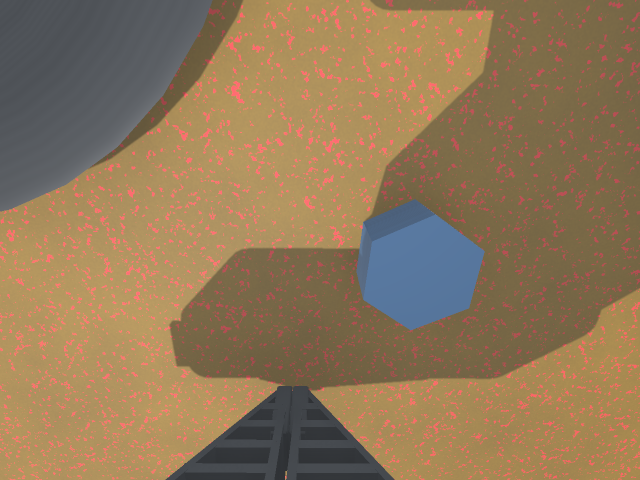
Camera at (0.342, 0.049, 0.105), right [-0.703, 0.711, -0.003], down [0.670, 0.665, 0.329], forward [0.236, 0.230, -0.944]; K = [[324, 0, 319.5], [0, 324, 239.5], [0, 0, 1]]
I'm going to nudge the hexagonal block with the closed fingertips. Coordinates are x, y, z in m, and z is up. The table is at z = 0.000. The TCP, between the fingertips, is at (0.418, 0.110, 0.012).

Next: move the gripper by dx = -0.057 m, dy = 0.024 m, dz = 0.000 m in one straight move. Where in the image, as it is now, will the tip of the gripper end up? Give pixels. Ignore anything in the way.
(456, 351)

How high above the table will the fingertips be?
0.012 m

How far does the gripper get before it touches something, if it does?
All the way
